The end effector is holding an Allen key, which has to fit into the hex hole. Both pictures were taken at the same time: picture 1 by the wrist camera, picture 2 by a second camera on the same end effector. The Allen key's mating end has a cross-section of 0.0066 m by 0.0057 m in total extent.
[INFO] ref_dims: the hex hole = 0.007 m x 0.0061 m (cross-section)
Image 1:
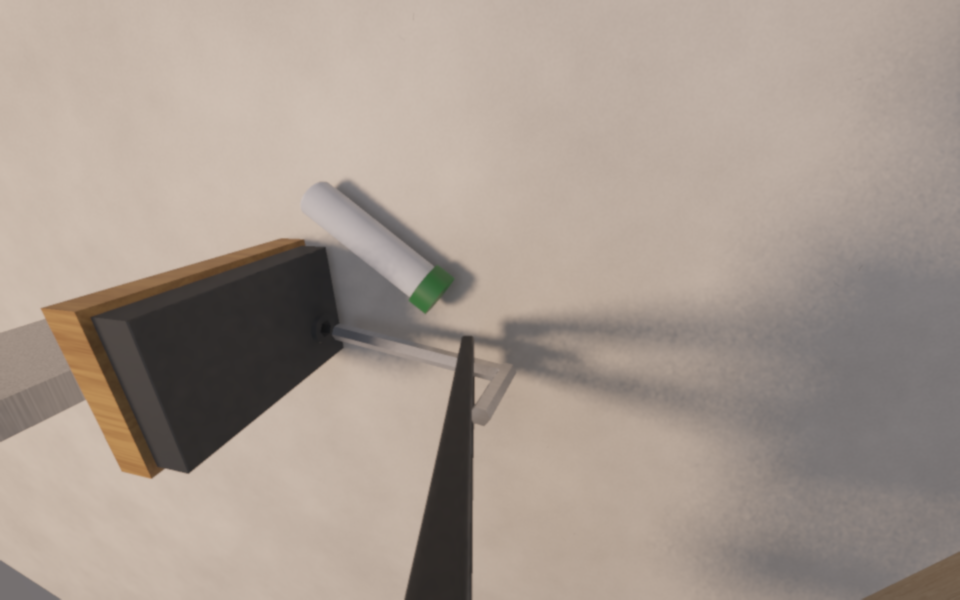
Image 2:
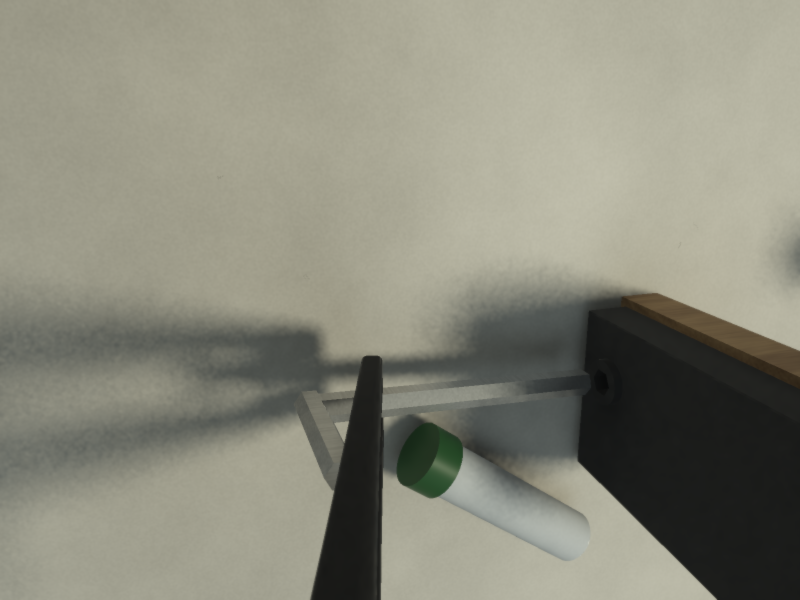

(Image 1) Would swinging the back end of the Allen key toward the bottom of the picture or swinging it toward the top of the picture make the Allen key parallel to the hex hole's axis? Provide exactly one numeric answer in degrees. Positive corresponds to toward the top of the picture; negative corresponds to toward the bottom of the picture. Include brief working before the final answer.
Leading end at (336, 331)
50 mm back along its center line: (450, 360)
If it were straight, that would be at (454, 344)
The difference has a component of 16.9 px toward the bottom of the picture
At about 2.76 px/mm, that's 16.9 / 2.76 = 6.1 mm
Its back end leans asin(6.1 / 50) = 7° that way, so its leading end points toward the top of the picture
Final answer: 7
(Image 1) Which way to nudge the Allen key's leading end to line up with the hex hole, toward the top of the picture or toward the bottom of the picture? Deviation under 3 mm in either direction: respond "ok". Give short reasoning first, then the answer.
Leading end at (336, 331), hex hole at (325, 328)
Gap along the axis ≈ 4.8 mm
Pushed straight in, it lands at (326, 330)
Its miss has a component of 1.4 px toward the bottom of the picture
Scale that way ≈ 2.49 px/mm
Offset = 1.4 / 2.49 = 0.6 mm
Final answer: ok
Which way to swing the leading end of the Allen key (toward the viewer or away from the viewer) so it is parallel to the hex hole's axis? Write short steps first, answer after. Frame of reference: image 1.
If it were straight, the Allen key would be seen about 55° from end-on
It's seen about 53° from end-on
Its back end leans 55 - 53 = 2° toward the viewer, so its leading end points away from the viewer
Final answer: Toward
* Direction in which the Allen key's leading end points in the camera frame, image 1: [-0.94, -0.19, 0.29]
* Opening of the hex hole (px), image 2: (601, 382)
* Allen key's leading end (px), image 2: (584, 381)
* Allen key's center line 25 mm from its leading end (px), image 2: (499, 390)
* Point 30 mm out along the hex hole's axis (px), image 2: (493, 397)
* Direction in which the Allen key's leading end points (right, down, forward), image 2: [0.93, -0.04, 0.35]
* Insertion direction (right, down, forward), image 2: [0.97, -0.09, 0.24]
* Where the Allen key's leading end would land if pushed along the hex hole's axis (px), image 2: (600, 379)
